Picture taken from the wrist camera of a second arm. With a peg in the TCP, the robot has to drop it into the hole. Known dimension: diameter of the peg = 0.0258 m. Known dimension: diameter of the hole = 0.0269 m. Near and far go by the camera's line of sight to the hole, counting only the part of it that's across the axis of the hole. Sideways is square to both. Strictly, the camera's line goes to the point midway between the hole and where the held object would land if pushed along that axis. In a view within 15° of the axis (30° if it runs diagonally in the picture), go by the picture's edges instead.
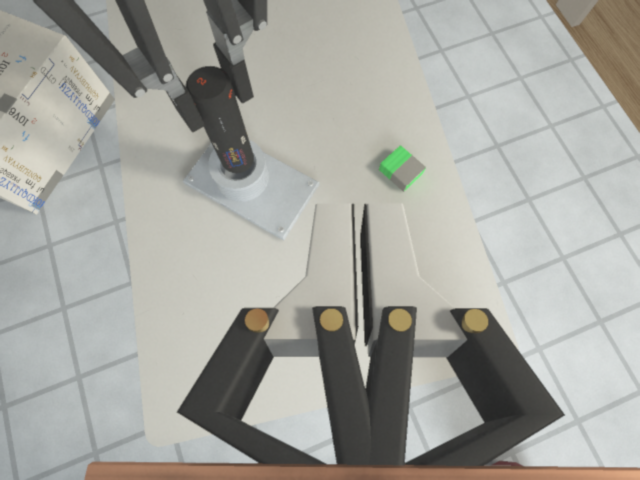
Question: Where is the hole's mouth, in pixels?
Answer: [236, 162]
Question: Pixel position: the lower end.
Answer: [237, 159]
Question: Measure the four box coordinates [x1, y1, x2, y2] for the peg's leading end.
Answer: [223, 146, 251, 171]
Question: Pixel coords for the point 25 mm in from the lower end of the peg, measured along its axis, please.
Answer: [231, 142]
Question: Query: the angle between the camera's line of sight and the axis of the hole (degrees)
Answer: 29°
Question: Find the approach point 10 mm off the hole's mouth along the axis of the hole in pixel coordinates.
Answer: [234, 156]
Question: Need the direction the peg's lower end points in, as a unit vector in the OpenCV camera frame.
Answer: [0.00, 0.29, 0.96]
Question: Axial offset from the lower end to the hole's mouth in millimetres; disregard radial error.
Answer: 2.2 mm
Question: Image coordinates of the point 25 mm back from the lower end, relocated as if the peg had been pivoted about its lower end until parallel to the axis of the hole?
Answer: [231, 142]
